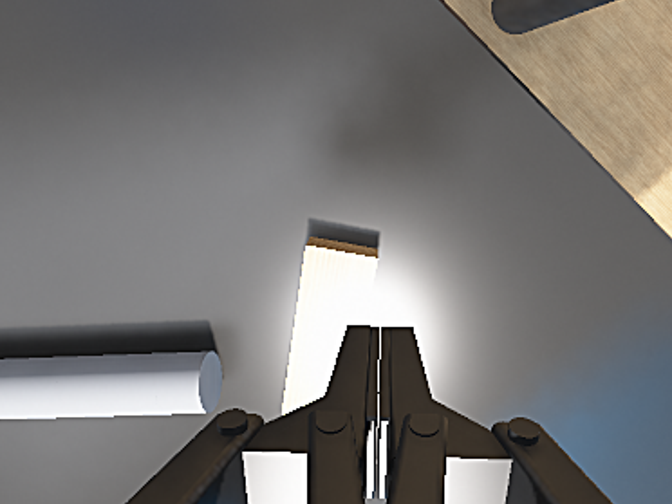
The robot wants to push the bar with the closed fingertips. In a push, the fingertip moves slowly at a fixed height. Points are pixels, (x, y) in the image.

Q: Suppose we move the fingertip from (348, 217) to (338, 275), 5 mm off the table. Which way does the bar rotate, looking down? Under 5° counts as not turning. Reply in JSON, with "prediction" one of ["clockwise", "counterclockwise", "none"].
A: {"prediction": "none"}
